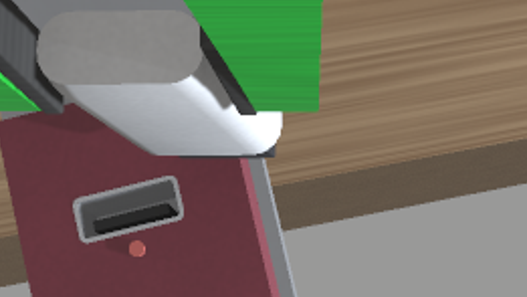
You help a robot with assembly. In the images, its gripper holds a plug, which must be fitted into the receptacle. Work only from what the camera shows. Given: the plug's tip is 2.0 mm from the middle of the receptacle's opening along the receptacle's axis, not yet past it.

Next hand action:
Tilt the plug's tail end 4 degrees right, pivoting on its tip. Turn it 15 degrees counterclockwise, as seen from its tail end. Shift the plug 12.6 mm left and 8.2 mm down in the image. Then guide it straight in.
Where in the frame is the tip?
(228, 140)
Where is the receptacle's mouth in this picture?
(128, 209)
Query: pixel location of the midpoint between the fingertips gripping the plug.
(152, 87)
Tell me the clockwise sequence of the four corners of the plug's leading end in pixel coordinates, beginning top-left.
(181, 123), (276, 122), (275, 158), (180, 159)
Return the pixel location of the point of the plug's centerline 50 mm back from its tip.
(124, 51)
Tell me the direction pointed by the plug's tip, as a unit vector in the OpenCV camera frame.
[0.09, 0.16, 0.98]
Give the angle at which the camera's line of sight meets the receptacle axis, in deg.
14 degrees
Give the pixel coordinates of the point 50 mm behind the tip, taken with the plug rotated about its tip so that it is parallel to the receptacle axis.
(161, 40)
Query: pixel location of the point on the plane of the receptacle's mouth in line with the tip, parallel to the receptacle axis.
(230, 143)
